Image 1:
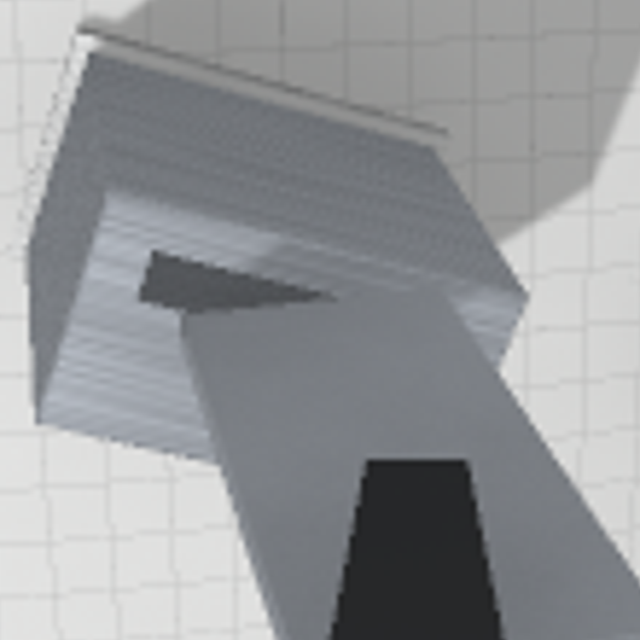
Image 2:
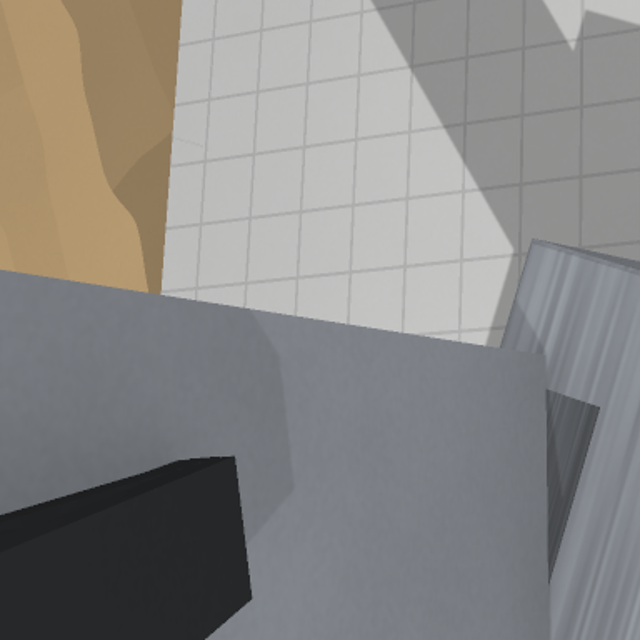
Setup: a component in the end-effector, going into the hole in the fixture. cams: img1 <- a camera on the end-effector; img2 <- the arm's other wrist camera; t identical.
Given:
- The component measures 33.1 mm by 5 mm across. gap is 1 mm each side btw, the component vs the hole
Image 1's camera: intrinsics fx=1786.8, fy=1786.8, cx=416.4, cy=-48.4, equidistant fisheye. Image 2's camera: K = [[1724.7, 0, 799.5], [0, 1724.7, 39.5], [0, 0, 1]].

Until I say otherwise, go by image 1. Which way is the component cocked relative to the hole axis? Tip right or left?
left

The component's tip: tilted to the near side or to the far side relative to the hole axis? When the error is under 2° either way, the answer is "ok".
ok

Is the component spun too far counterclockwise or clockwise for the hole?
Counterclockwise

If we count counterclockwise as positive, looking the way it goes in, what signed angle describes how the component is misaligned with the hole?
21°

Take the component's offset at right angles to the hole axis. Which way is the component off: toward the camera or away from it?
Away from the camera, 2.5 mm.

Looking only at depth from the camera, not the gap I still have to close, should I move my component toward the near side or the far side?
Toward the near side.
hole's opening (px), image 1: (278, 308)
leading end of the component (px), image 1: (312, 318)
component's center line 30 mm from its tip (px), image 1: (366, 430)
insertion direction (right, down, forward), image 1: [-0.22, -0.25, 0.94]
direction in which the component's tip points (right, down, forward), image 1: [-0.25, -0.23, 0.94]
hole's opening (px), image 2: (518, 574)
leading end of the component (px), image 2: (526, 529)
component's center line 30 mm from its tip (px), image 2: (336, 533)
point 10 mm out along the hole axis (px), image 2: (464, 581)
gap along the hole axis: 0.8 mm
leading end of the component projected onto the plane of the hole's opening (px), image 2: (530, 529)
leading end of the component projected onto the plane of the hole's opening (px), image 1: (311, 315)
